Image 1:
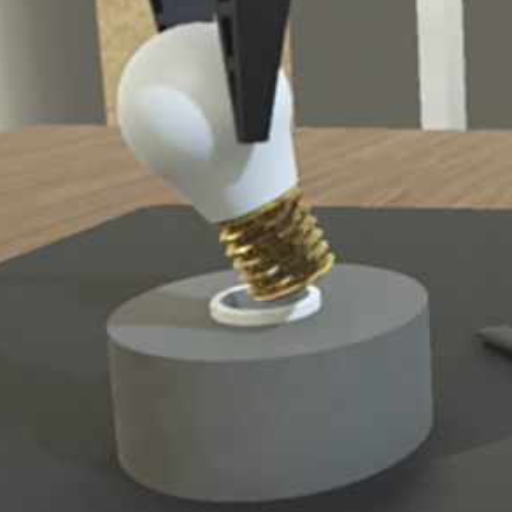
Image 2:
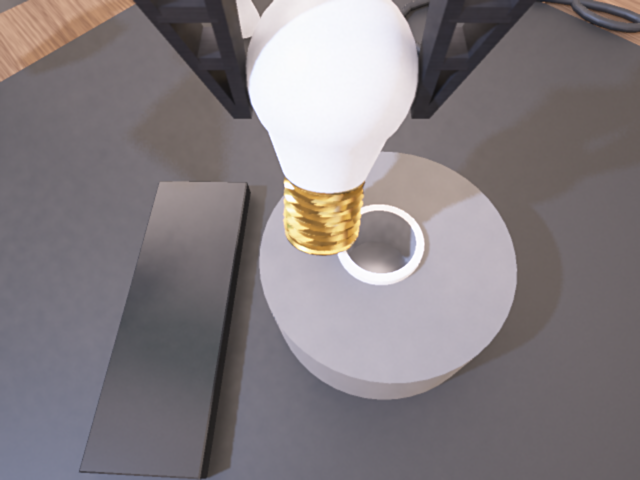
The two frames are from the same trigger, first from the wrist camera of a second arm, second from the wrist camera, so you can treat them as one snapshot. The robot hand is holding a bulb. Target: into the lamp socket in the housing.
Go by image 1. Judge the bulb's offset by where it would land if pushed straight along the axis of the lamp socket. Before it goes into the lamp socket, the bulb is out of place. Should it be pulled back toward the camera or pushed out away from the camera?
Pushed out
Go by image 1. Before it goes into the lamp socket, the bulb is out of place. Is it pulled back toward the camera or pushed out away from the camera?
Pulled back
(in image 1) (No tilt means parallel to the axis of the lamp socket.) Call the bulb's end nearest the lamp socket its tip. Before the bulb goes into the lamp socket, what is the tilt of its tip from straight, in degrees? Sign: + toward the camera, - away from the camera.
-2°
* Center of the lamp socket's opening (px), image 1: [265, 296]
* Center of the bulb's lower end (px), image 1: [294, 280]
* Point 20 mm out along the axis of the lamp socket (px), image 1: [261, 231]
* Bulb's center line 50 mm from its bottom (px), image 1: [213, 120]
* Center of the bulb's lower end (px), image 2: [320, 232]
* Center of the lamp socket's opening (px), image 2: [380, 240]
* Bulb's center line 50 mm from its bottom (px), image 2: [330, 91]
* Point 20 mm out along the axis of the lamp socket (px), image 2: [384, 212]
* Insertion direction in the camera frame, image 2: [0.04, 0.46, 0.88]
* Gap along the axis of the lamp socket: 9.6 mm
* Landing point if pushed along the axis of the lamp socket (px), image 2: [322, 245]
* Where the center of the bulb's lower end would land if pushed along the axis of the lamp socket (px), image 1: [296, 313]
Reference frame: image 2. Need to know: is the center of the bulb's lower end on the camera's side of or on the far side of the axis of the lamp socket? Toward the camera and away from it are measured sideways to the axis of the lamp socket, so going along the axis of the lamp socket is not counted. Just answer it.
Camera's side
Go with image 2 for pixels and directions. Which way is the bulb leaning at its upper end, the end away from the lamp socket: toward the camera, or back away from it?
Back away from it
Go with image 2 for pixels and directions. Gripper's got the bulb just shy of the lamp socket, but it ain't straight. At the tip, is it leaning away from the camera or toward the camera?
Toward
